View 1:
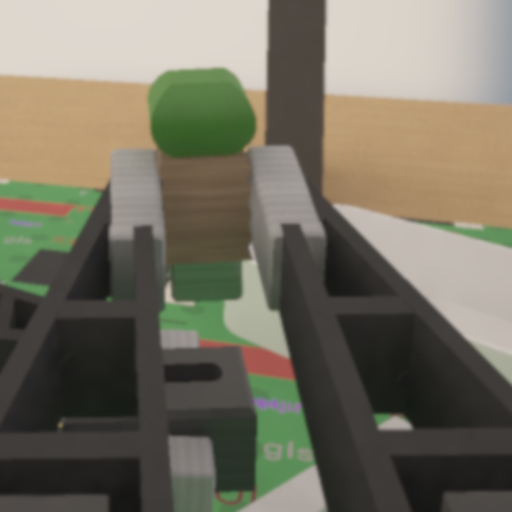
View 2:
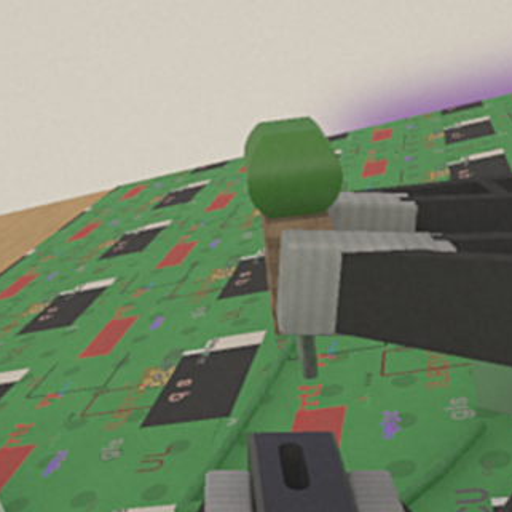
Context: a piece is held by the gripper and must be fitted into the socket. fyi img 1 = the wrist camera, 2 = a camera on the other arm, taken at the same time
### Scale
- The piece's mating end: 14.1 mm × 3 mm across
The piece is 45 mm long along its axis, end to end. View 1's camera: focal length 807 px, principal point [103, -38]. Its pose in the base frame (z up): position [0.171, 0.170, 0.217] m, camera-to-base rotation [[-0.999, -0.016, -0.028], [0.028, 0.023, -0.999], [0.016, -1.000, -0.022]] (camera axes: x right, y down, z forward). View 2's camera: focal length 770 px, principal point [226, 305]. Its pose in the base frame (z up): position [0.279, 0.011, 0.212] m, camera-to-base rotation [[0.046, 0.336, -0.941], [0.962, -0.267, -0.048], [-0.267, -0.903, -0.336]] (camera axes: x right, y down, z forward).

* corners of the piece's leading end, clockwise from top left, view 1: [172, 294], [239, 291], [242, 299], [173, 302]
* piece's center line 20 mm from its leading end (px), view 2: [298, 263]
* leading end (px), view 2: [307, 361]
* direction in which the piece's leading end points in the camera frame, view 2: [0.12, 0.90, 0.41]
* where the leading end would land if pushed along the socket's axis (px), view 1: [206, 381]
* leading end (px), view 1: [207, 297]
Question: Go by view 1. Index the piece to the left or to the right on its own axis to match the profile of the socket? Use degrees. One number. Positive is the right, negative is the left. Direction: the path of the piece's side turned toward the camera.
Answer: 2
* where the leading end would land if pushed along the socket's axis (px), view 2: [302, 452]
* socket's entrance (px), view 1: [183, 372]
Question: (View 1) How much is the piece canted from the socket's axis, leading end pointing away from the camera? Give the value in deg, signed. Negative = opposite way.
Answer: -7
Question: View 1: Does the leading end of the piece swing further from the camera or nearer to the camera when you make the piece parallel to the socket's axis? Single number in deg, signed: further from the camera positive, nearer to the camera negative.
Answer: 7
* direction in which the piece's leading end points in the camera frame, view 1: [0.06, 0.98, 0.17]
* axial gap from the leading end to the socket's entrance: 20 mm
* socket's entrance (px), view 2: [293, 465]
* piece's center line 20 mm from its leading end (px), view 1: [203, 200]
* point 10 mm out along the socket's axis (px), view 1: [183, 332]
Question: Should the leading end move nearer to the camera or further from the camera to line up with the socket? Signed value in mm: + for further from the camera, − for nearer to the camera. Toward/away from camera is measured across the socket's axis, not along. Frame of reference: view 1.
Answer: 2
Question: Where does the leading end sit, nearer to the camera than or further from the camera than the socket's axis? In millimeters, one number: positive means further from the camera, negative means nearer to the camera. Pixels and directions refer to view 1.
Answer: -2
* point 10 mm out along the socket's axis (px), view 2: [295, 420]
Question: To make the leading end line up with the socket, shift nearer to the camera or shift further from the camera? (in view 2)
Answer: nearer
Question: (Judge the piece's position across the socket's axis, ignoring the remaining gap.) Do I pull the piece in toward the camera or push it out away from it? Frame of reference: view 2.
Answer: Pull it in toward the camera, 5 mm.
